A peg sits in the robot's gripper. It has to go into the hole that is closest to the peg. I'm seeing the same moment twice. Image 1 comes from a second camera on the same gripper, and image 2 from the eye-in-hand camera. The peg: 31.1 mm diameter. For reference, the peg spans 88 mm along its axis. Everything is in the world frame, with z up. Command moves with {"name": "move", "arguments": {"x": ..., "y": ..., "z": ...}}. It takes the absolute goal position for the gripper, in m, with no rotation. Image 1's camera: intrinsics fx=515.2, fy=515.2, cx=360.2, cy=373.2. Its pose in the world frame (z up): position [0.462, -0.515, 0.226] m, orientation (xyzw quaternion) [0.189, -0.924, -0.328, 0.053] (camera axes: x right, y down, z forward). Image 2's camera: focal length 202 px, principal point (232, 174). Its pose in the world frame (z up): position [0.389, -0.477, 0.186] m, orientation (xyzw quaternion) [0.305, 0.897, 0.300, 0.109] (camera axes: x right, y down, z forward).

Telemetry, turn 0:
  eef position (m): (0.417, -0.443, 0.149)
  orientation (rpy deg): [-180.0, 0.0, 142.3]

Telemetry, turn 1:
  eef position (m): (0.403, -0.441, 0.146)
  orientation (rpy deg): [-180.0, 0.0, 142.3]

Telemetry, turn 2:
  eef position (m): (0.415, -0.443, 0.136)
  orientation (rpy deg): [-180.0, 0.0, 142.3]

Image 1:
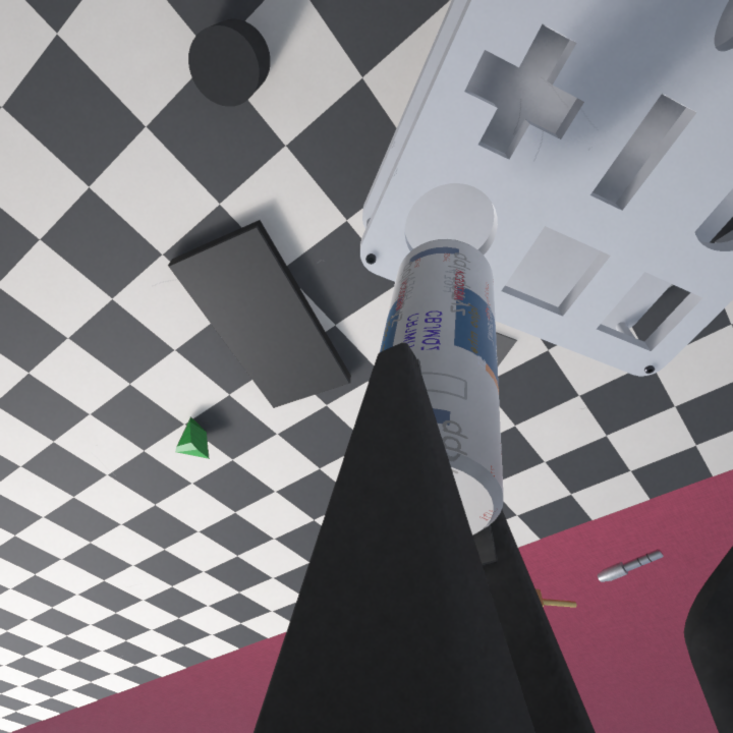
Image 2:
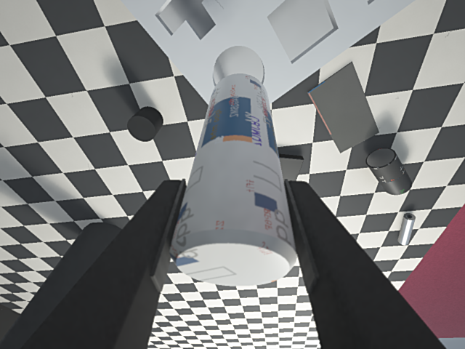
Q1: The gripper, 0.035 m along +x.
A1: {"name": "move", "arguments": {"x": 0.450, "y": -0.443, "z": 0.136}}
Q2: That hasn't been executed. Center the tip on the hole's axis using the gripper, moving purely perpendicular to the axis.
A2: {"name": "move", "arguments": {"x": 0.411, "y": -0.448, "z": 0.136}}
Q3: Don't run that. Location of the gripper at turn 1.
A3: (0.403, -0.441, 0.146)
